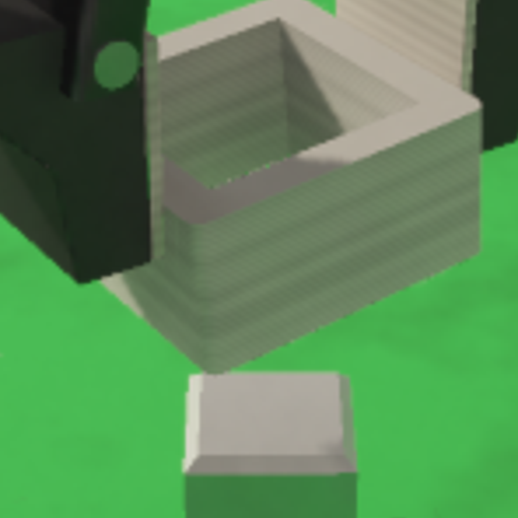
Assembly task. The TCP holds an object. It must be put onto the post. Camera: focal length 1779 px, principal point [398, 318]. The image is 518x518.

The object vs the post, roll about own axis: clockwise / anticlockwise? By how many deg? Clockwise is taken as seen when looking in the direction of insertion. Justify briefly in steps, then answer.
Across its bottom, its midline runs from [120, 301] to [388, 185]
Matched to the post, that would run from [98, 251] to [421, 230]
So it's rolled about 34° anticlockwise
=> 34° anticlockwise

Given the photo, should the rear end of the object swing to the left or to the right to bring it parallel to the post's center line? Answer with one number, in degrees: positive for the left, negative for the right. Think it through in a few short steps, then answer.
Bottom at [260, 241]
10 mm back along its center line: [253, 165]
If it were straight, that would be at [260, 162]
The difference has a component of 7.2 px to the left
At about 9.07 px/mm, that's 7.2 / 9.07 = 0.8 mm
Its rear end leans asin(0.8 / 10) = 5° that way, so its bottom points to the right
=> -5

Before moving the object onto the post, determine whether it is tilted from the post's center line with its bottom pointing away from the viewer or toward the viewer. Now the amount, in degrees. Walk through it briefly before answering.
If it were straight, the object would be seen about 61° from end-on
It's seen about 57° from end-on
Its rear end leans 61 - 57 = 4° toward the viewer, so its bottom points away from the viewer
=> 4° away

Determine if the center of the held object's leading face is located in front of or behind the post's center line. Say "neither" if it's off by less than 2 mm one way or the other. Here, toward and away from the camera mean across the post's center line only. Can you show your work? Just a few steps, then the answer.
Bottom at [260, 241], post at [270, 412]
Gap along the axis ≈ 23.6 mm
Pushed straight on, it lands at [259, 411]
Its miss has a component of 0.9 px away from the viewer
Scale that way ≈ 4.75 px/mm
Offset = 0.9 / 4.75 = 0.2 mm
=> neither

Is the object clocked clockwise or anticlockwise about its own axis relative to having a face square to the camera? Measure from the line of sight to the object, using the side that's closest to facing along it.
anticlockwise
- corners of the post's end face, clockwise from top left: [201, 373], [338, 373], [344, 454], [197, 455]
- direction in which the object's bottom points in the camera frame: [0.03, 0.81, 0.59]
